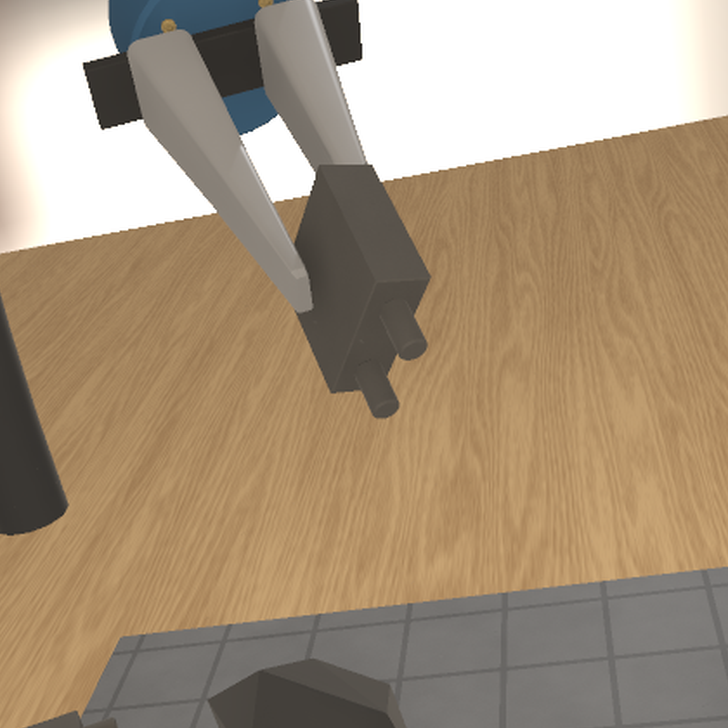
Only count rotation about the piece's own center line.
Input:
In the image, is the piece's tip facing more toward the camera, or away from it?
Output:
toward
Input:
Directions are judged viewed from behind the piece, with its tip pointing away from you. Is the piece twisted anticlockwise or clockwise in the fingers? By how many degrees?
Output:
anticlockwise, 18.6°
